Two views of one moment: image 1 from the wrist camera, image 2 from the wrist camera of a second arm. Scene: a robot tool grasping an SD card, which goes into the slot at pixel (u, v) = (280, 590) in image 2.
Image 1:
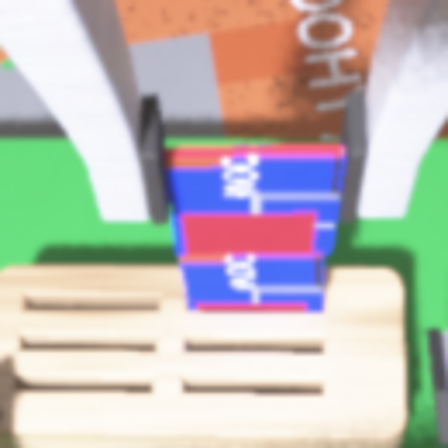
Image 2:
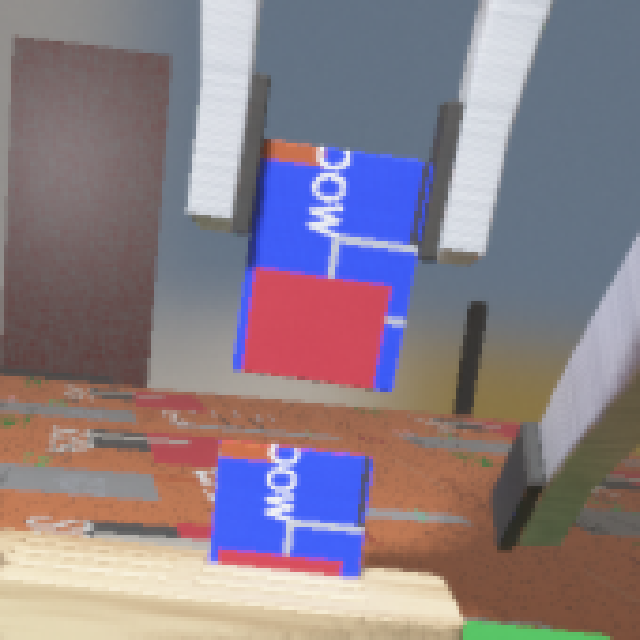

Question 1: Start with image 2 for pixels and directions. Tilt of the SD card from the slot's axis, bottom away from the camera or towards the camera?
away
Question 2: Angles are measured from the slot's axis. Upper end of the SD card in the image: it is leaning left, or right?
right
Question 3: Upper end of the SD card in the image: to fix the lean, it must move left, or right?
left
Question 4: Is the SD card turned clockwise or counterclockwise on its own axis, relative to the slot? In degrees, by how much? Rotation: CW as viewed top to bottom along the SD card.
counterclockwise, 2 deg
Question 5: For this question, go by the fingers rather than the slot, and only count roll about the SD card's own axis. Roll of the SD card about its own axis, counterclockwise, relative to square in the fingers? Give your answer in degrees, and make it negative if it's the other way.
0
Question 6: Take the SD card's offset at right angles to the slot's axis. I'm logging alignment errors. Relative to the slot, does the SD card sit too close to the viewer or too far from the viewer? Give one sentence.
It sits too far from the viewer.
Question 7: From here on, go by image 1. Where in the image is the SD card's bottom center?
[253, 247]
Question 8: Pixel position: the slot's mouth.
[252, 384]
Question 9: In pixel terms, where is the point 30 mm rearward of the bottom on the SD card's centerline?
[253, 158]
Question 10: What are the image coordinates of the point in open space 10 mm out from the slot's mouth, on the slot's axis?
[250, 361]
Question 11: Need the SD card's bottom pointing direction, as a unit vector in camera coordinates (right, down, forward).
[0.01, 0.35, 0.94]
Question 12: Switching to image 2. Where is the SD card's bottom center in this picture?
[311, 380]
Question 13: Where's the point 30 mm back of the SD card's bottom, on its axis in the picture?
[345, 166]
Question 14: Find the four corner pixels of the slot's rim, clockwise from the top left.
[198, 579], [363, 597], [364, 602], [196, 584]
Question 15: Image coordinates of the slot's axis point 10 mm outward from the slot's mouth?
[288, 524]
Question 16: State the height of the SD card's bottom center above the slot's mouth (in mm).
30 mm
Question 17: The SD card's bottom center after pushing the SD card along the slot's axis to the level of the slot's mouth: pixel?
[289, 575]
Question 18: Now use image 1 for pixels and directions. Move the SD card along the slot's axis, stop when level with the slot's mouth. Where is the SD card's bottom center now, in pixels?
[260, 329]
